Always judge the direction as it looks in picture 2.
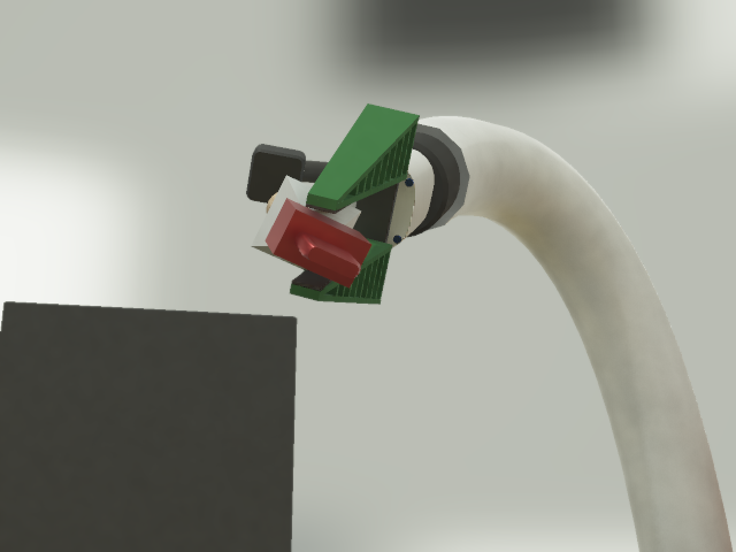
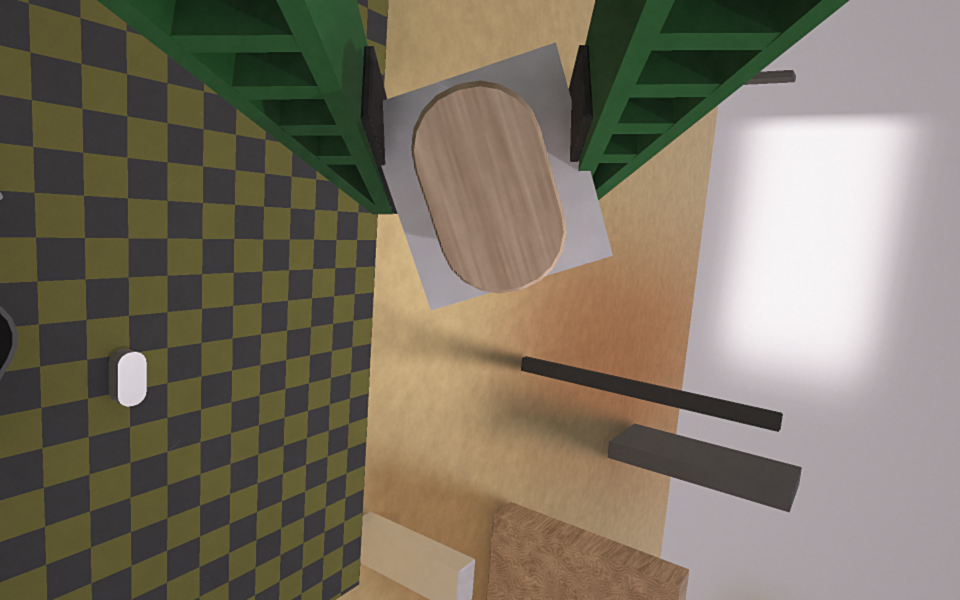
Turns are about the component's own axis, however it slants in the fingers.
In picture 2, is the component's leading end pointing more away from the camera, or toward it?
Away
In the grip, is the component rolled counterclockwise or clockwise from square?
Counterclockwise
